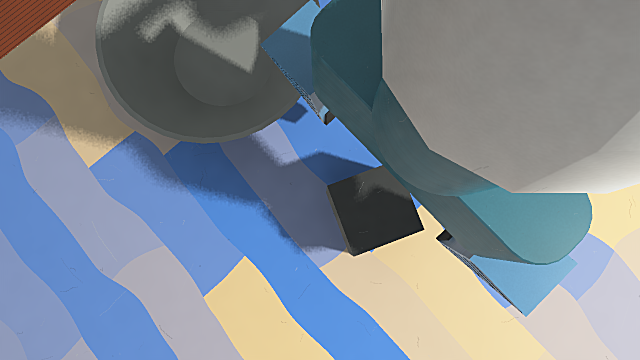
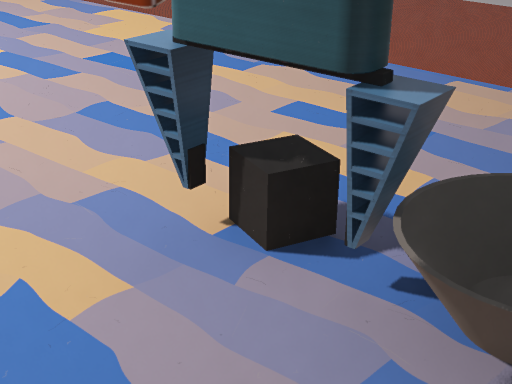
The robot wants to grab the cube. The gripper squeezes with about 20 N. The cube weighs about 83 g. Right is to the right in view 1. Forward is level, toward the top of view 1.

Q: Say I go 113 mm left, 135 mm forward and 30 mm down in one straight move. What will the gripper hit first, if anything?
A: The bowl
